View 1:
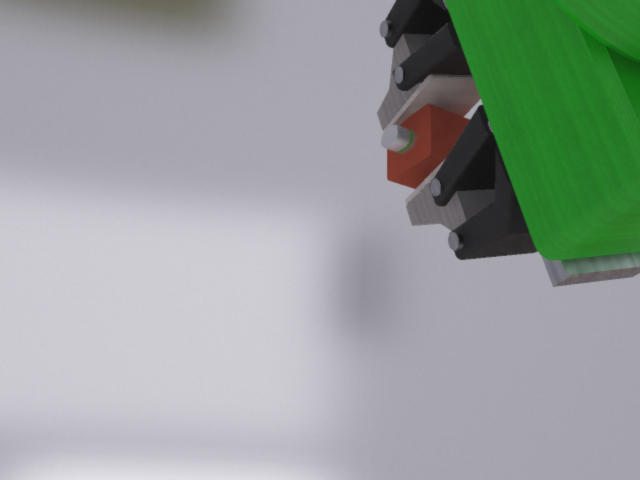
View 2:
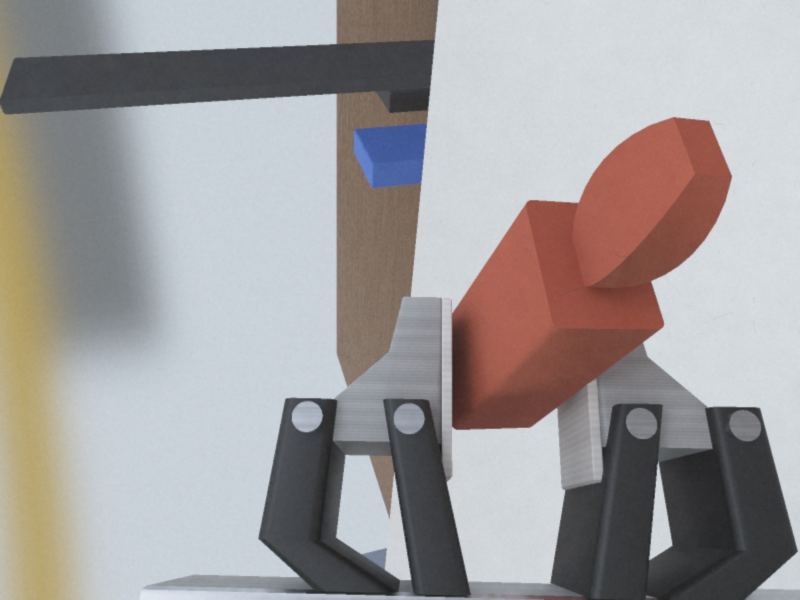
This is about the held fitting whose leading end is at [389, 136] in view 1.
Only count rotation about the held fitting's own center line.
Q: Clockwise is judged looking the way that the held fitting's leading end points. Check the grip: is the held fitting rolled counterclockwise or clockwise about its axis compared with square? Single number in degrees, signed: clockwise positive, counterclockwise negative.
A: -7.4
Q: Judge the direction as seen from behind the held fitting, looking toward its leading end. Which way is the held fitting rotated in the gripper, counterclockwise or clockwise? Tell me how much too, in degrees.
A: counterclockwise, 7.4 degrees
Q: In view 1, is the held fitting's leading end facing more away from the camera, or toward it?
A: toward
